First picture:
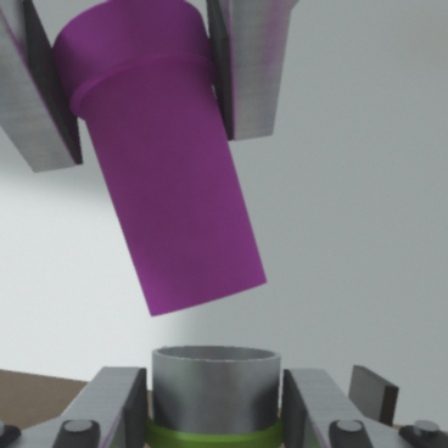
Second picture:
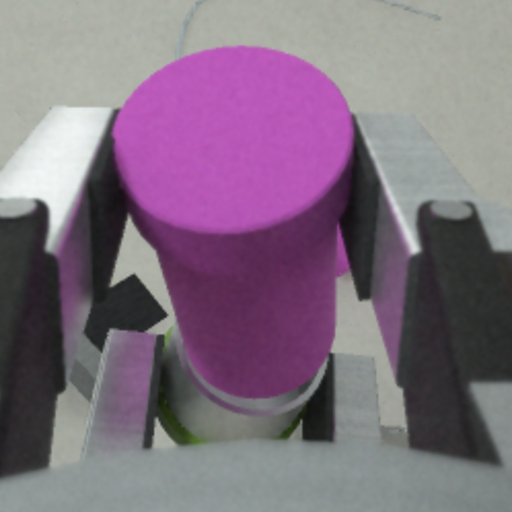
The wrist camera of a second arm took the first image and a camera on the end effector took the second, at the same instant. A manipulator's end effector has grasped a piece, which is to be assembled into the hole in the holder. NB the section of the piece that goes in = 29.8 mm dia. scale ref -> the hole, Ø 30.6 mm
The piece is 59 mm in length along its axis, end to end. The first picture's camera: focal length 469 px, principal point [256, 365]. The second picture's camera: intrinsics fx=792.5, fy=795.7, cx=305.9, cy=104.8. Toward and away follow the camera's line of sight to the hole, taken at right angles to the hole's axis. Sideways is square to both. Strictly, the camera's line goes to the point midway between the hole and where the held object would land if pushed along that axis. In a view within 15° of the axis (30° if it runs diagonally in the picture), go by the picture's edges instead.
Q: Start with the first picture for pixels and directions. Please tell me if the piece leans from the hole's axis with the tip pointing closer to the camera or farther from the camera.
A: Farther
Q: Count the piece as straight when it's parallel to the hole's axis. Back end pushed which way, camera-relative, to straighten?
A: Away from the camera.
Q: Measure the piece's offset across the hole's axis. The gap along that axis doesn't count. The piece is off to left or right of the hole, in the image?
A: Left
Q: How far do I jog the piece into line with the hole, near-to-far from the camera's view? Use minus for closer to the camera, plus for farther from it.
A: +4 mm
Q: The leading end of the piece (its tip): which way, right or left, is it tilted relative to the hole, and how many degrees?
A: Right, 19°
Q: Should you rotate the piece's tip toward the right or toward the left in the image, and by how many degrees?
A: Toward the left, 19°
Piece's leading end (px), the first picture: [209, 299]
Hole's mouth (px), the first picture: [217, 352]
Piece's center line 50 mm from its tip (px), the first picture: [143, 84]
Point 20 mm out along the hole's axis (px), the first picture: [219, 273]
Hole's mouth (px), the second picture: [253, 337]
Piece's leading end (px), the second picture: [259, 323]
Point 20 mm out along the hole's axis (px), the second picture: [279, 289]
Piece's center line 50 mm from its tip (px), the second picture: [237, 166]
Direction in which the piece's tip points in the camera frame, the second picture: [0.02, 0.67, 0.75]
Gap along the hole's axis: 14 mm
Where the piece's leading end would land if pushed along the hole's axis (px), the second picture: [242, 354]
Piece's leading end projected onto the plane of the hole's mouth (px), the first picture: [208, 353]
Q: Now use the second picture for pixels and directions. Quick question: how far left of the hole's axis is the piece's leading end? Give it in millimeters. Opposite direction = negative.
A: 0
